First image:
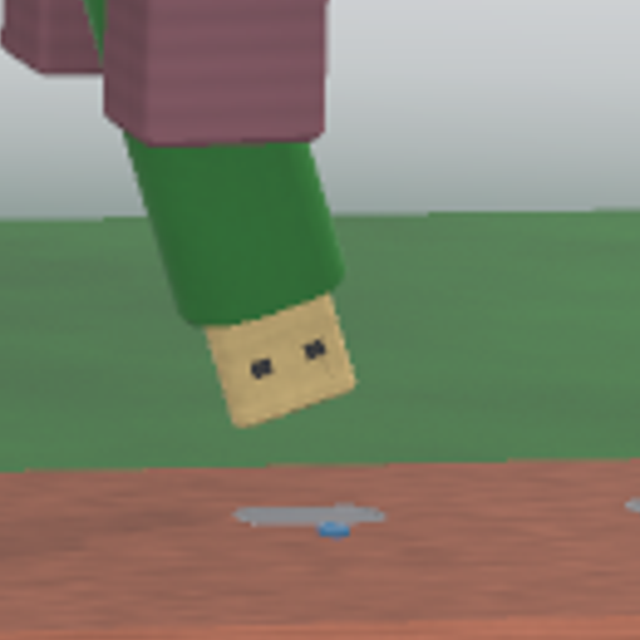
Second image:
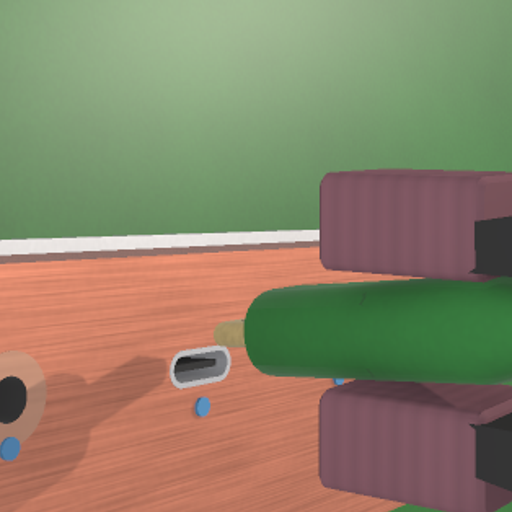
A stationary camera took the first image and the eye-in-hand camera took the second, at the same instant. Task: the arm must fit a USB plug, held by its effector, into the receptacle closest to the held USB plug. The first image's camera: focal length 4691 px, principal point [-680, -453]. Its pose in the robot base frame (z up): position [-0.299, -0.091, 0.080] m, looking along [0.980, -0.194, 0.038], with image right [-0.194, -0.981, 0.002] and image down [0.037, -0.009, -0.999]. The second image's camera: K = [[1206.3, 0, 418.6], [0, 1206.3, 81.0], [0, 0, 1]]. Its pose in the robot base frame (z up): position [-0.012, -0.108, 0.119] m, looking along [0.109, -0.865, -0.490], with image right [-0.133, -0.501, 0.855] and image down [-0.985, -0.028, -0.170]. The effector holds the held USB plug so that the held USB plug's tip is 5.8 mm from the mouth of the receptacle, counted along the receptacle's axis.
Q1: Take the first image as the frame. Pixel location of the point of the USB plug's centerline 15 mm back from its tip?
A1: [227, 178]

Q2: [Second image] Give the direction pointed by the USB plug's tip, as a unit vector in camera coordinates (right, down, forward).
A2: [-0.67, 0.15, 0.73]

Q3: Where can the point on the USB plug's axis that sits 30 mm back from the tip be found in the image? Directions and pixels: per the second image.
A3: [443, 328]

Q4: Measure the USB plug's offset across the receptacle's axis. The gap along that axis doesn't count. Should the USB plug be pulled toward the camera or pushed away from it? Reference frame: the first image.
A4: pulled

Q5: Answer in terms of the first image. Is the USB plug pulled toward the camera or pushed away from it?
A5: pushed

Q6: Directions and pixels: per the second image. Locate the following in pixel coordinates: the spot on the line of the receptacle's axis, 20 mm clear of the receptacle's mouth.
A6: [359, 375]

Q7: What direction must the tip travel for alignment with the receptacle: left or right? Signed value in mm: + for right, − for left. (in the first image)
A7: 1.1

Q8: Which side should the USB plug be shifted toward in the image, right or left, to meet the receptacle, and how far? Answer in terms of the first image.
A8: Right, 1.1 mm

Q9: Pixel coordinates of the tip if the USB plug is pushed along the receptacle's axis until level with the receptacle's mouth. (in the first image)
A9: [292, 499]

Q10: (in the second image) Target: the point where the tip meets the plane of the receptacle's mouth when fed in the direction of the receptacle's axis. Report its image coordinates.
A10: [202, 328]

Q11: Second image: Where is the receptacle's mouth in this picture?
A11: [201, 366]

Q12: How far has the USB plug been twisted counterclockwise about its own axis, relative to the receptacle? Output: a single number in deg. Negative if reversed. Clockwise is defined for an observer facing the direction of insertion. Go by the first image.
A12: 3

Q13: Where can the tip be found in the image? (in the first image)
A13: [295, 406]

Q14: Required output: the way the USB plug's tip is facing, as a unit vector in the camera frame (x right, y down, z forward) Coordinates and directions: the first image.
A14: [0.29, 0.96, 0.04]

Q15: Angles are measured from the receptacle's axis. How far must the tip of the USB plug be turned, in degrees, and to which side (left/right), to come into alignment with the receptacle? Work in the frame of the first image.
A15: 18 degrees, left

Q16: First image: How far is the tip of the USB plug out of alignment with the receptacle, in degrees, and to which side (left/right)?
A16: 18 degrees, right

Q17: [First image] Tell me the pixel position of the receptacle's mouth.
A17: [309, 515]

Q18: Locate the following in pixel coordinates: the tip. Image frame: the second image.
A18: [246, 330]
